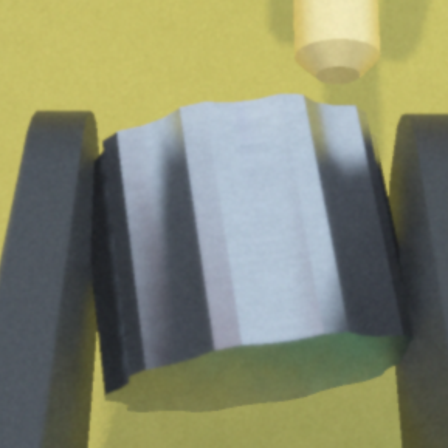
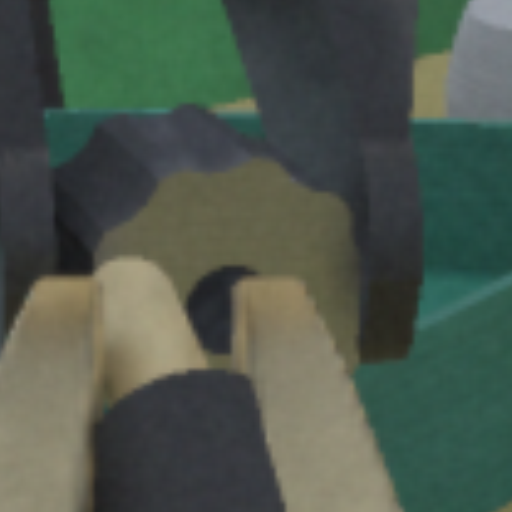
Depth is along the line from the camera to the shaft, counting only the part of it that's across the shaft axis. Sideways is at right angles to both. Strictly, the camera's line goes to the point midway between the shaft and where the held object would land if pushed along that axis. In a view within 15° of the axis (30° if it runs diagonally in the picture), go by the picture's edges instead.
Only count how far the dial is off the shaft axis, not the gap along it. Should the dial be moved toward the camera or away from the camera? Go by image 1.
toward the camera

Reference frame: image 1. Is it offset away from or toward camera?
Away

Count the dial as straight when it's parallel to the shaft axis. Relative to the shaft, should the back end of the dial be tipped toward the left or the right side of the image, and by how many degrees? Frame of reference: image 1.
Toward the left side, 9 degrees

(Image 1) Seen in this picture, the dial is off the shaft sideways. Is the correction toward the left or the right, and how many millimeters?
Toward the right, 9 mm

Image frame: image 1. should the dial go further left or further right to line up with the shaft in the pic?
further right
